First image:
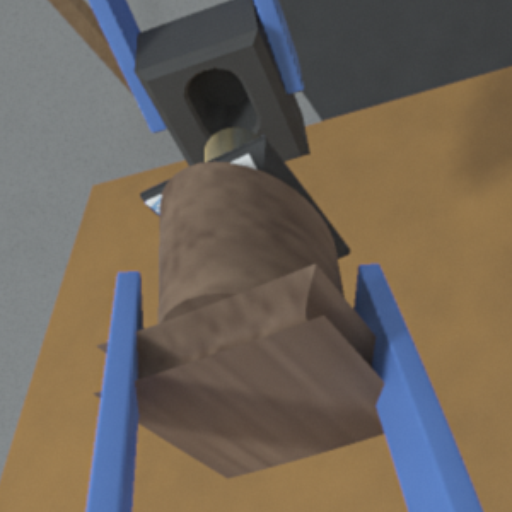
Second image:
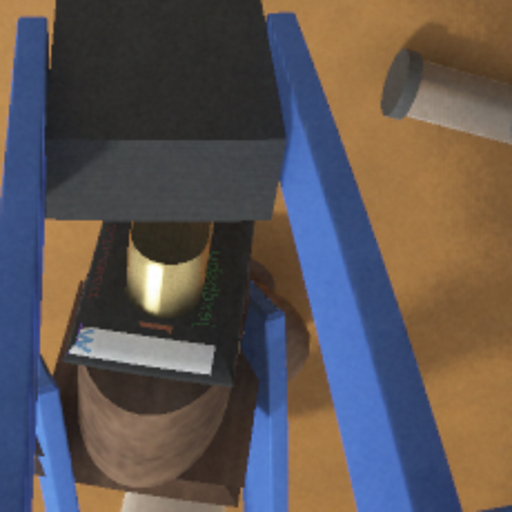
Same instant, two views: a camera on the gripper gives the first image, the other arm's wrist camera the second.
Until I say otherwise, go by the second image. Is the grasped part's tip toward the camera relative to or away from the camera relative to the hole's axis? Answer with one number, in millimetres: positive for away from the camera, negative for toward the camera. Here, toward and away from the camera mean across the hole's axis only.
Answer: 2.4
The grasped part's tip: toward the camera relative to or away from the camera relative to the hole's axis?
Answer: away
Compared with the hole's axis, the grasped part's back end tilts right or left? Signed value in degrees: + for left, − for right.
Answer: 0
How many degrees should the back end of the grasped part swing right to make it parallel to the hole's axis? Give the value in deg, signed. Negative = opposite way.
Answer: 0
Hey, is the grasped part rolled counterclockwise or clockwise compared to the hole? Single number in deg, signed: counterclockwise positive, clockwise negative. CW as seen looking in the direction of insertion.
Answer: 10
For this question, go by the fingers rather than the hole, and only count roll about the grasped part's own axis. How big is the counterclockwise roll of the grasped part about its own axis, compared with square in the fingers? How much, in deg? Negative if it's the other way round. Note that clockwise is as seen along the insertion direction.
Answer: 32
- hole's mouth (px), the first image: (223, 108)
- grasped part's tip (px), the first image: (245, 161)
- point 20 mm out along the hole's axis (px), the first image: (227, 161)
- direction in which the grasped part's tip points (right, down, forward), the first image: [0.02, -0.66, 0.75]
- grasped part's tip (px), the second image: (174, 213)
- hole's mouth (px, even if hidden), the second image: (158, 145)
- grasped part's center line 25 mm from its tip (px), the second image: (165, 295)
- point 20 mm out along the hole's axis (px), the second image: (153, 224)
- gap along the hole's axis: 19.3 mm
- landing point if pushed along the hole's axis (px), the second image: (181, 136)
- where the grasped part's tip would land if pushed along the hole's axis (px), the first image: (239, 109)
